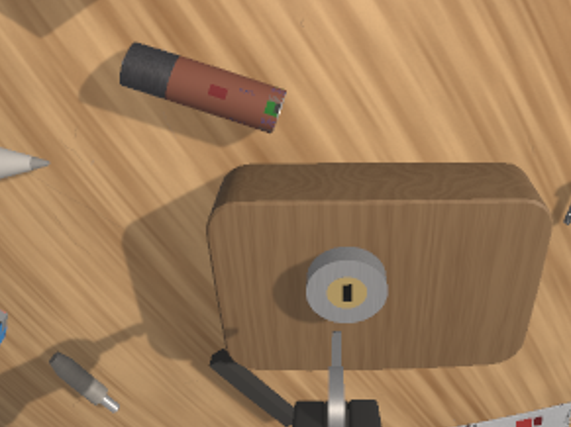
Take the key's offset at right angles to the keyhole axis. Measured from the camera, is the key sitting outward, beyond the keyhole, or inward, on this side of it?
Outward
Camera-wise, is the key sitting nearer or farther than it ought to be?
farther
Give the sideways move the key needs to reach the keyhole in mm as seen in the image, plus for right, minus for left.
+3.2 mm
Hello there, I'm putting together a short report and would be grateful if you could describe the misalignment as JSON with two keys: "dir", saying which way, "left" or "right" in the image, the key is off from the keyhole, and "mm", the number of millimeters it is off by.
{"dir": "left", "mm": 3.2}
